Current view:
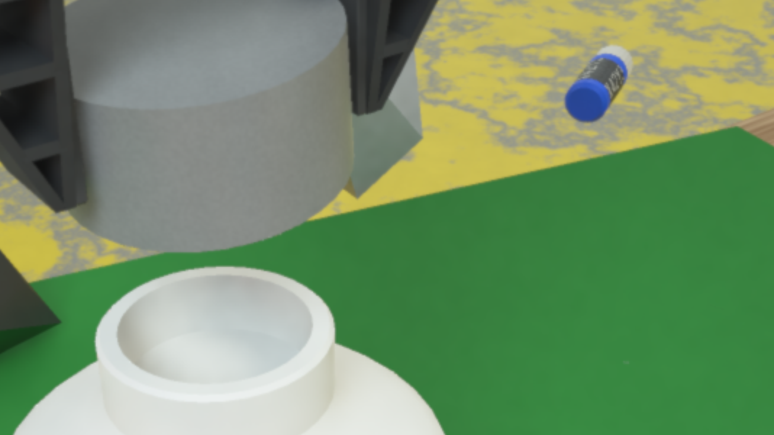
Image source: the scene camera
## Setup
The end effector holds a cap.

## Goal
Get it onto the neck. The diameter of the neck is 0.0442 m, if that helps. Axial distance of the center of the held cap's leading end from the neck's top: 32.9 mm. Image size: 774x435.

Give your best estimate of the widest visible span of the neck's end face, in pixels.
230 px
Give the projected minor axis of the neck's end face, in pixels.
126 px
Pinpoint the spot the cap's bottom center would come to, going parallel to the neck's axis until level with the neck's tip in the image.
(218,328)
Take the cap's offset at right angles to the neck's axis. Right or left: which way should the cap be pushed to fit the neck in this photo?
It should be pushed to the left.
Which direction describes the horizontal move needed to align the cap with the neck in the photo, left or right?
Left
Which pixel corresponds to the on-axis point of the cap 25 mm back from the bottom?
(187,31)
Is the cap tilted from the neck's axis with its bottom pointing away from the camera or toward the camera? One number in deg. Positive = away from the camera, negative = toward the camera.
5
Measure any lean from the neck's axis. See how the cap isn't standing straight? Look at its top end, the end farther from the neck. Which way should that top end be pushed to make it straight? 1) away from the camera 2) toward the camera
1
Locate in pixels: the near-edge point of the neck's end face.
(219,394)
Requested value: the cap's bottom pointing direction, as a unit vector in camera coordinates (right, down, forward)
[0.09, 0.79, 0.61]
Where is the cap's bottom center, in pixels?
(207,167)
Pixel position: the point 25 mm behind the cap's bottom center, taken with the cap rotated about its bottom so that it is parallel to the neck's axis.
(197,24)
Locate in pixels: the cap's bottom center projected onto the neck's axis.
(203,164)
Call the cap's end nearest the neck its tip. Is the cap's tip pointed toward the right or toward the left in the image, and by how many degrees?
Toward the right, 4°
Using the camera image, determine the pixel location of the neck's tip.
(214,325)
